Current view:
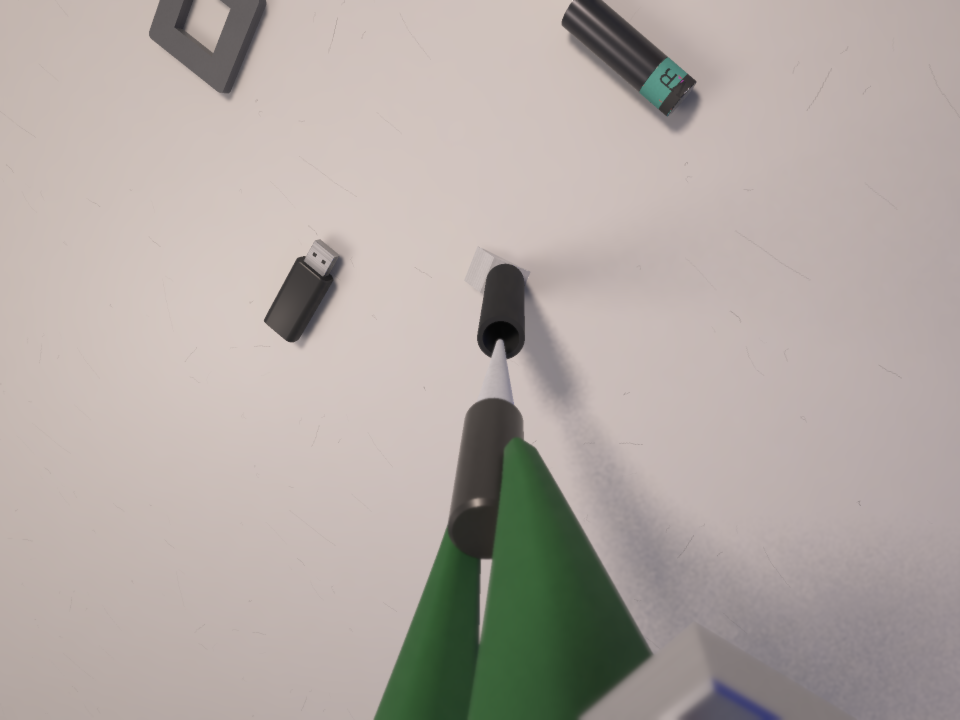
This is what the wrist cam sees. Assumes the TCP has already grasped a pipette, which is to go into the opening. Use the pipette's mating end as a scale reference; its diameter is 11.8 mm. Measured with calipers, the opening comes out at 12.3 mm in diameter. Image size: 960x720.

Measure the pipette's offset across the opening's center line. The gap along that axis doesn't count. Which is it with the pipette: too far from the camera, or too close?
Too far from the camera, 1 mm.
